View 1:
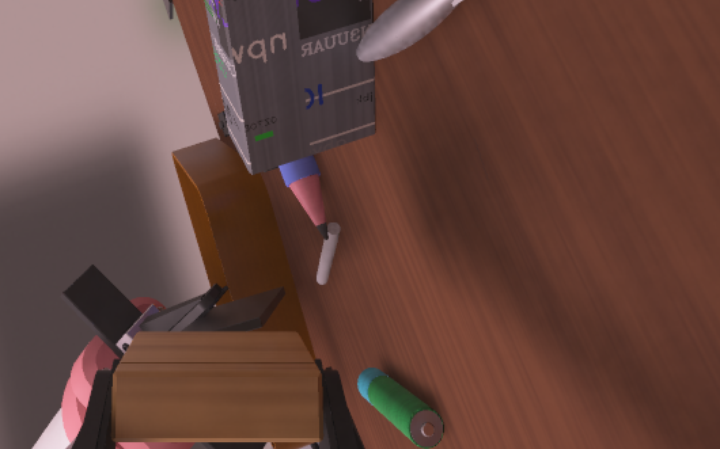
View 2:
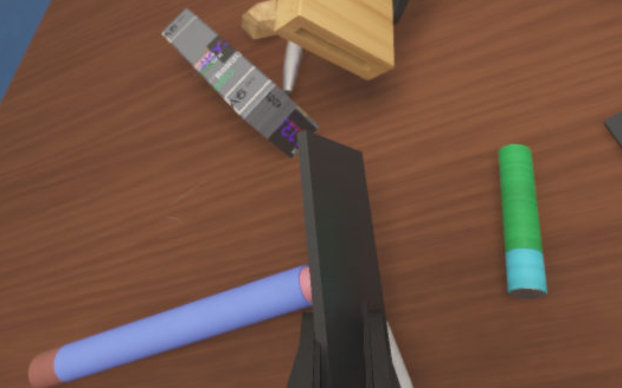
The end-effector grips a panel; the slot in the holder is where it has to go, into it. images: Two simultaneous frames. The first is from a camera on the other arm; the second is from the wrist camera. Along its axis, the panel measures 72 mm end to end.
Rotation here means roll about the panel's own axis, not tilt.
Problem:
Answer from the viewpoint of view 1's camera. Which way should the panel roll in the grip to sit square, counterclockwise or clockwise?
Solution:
counterclockwise
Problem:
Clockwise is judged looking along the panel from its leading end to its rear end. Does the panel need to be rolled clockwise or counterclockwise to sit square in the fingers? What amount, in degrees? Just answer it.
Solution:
counterclockwise, 30°
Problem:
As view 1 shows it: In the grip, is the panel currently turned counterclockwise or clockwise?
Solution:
clockwise
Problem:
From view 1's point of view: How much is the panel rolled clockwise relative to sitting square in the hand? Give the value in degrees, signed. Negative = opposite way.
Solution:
30
